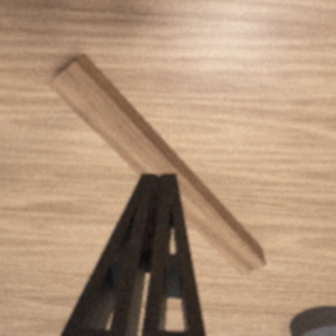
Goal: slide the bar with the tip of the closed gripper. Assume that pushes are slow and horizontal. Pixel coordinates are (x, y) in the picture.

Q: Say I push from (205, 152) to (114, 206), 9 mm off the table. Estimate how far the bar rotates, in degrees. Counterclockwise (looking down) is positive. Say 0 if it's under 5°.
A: 36
